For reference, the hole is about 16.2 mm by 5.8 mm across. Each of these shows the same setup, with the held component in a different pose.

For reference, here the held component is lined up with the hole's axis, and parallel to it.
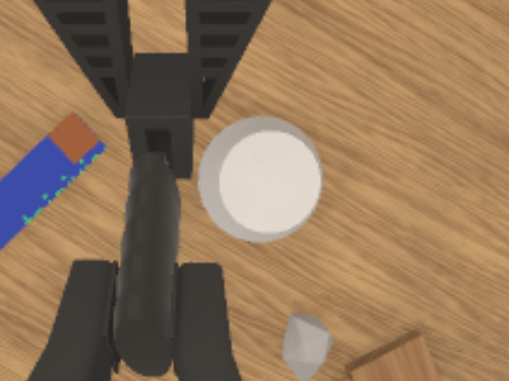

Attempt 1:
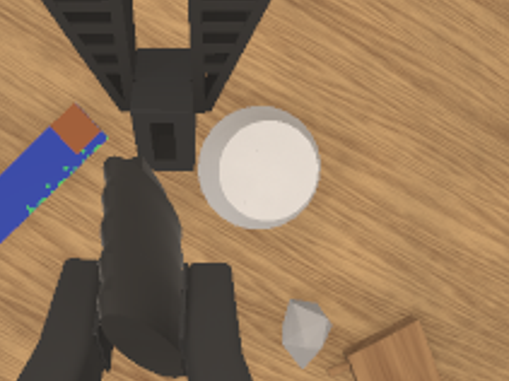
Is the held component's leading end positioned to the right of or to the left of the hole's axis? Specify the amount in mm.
Left, 4.2 mm
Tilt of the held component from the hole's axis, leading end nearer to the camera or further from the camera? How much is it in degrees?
Further, 5°
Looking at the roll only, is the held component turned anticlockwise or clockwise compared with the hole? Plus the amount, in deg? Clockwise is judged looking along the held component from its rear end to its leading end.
Anticlockwise, 18°
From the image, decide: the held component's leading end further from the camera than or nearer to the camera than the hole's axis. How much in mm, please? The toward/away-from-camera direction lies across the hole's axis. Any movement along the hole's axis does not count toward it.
Nearer, 1.5 mm
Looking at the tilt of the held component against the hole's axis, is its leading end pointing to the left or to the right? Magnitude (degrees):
Left, 4°
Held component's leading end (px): [144, 175]

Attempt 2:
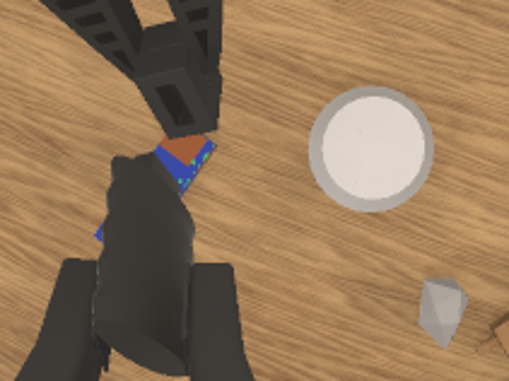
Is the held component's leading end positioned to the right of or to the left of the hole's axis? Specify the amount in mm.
Left, 1.6 mm
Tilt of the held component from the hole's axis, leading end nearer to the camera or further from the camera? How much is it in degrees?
Nearer, 1°
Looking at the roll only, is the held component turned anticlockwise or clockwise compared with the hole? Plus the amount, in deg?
Anticlockwise, 2°
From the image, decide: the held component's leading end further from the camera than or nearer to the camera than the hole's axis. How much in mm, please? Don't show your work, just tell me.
Nearer, 2.9 mm
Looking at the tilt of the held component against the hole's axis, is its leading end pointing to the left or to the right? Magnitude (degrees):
Left, 4°
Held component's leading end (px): [158, 170]

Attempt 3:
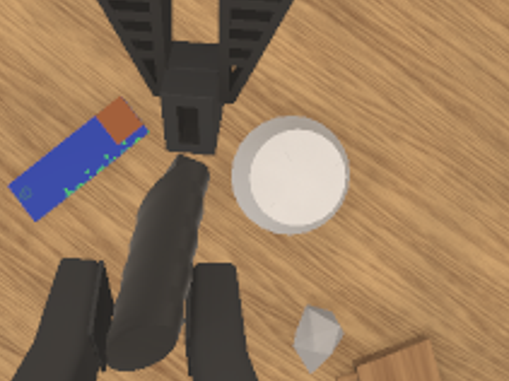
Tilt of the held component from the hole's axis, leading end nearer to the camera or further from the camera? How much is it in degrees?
0°
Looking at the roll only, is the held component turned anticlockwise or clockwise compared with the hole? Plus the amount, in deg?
Clockwise, 25°
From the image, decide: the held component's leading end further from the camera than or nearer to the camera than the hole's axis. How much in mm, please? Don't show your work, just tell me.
Nearer, 13.8 mm
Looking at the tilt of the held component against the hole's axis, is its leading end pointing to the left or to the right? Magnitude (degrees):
0°
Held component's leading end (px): [177, 172]

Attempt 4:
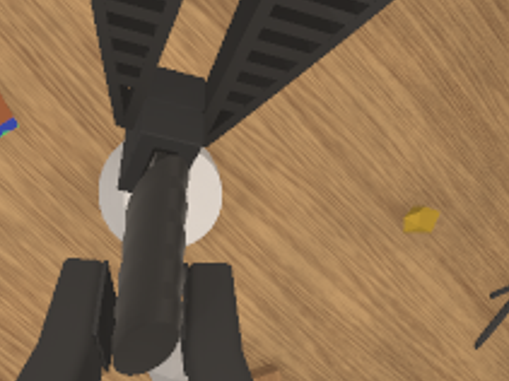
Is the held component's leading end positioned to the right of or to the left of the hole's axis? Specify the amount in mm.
Right, 0.1 mm
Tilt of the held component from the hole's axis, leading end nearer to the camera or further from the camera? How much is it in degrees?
0°
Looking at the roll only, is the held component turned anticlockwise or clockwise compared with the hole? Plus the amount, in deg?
0°
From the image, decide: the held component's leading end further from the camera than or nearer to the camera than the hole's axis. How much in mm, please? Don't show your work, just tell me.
Nearer, 0.3 mm
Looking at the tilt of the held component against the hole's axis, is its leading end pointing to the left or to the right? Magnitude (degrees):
0°
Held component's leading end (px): [157, 170]
